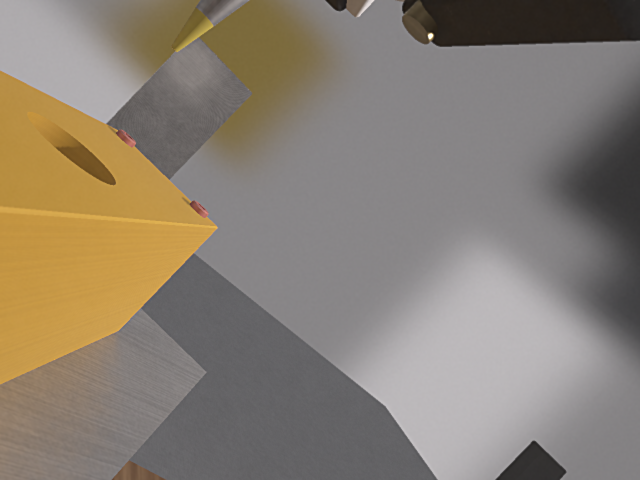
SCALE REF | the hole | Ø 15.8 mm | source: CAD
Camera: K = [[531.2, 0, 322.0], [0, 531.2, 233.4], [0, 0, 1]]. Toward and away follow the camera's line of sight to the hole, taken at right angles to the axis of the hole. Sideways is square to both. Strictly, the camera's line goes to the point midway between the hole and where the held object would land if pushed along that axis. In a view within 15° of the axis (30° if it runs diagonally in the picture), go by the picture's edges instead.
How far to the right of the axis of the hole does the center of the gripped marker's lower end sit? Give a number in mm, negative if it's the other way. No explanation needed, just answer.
0

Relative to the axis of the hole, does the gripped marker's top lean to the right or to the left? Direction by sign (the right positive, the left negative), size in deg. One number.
0

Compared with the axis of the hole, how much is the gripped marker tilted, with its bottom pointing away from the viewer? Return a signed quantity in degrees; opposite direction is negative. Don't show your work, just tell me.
0

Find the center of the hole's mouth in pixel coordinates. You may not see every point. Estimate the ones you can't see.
(73, 149)

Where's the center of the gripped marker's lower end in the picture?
(173, 49)

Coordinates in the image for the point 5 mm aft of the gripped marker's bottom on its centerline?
(196, 26)

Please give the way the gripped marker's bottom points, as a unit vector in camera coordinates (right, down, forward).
[-0.69, 0.72, 0.00]

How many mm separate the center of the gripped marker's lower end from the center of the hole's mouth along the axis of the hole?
22 mm

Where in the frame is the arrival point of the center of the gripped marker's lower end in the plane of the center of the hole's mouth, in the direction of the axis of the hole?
(77, 149)
